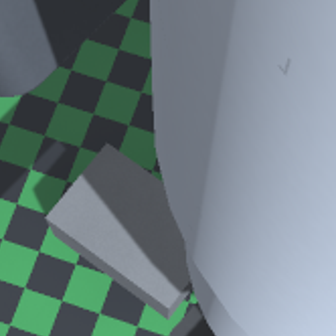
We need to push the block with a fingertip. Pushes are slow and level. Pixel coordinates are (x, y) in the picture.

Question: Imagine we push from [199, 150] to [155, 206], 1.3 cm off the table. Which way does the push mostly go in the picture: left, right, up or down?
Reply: down

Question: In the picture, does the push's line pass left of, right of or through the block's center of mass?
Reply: Through it

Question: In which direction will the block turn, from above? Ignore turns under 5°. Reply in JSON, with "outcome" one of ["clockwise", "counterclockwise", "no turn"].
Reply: {"outcome": "no turn"}
